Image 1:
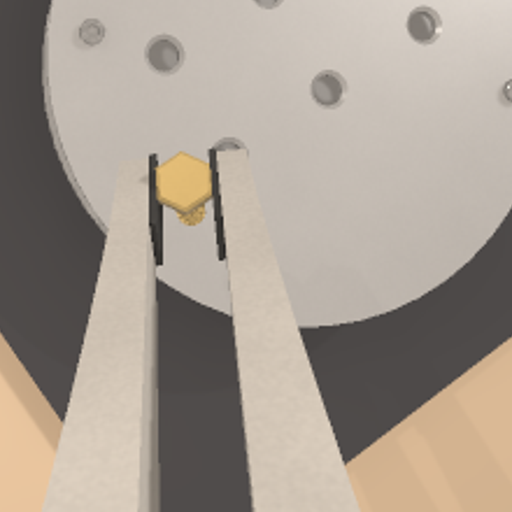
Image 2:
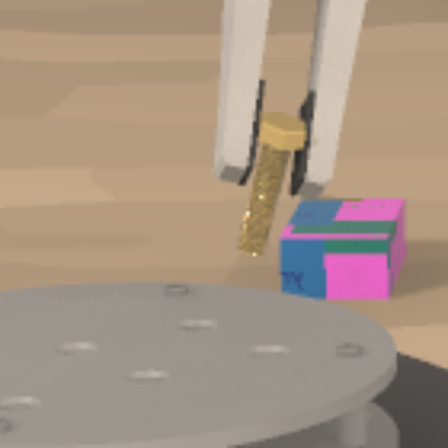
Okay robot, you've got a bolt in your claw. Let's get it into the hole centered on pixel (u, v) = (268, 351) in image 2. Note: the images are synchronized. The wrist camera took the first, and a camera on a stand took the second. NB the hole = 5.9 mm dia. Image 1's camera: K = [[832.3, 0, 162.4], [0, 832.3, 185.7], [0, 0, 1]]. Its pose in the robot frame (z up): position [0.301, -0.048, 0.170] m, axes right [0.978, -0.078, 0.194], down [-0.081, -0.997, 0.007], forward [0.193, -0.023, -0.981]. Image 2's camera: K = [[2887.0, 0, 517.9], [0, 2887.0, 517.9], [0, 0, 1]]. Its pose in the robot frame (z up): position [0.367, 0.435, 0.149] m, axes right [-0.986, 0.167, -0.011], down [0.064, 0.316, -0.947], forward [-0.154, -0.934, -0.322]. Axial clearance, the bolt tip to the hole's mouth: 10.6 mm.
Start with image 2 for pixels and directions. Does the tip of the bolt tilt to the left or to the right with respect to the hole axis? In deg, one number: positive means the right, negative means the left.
-15
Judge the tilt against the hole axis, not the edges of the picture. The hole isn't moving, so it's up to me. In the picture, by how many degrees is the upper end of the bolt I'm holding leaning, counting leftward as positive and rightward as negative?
-15°
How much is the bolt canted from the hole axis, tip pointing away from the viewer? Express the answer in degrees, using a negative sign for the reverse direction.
13
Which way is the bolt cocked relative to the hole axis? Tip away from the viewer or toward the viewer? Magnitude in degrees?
away, 13 deg
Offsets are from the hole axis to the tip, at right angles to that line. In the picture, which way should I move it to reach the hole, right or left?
right
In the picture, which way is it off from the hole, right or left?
left
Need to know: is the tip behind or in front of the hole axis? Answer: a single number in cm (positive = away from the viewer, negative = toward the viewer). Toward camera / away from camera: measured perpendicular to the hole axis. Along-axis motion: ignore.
2.83
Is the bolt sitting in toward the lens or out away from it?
out
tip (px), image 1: (191, 211)
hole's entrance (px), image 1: (164, 54)
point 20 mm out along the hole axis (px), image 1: (189, 36)
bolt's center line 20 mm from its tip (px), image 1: (185, 187)
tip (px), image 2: (250, 249)
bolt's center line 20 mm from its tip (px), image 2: (277, 147)
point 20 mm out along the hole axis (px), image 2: (263, 233)
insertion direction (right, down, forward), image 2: [0.01, 0.95, 0.32]
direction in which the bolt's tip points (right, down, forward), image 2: [-0.27, 0.83, 0.48]
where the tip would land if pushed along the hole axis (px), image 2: (253, 309)
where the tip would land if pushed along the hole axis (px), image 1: (178, 209)
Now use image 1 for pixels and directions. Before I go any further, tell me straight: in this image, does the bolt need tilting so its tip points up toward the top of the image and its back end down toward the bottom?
Yes
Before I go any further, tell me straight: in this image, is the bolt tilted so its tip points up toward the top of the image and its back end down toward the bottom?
No
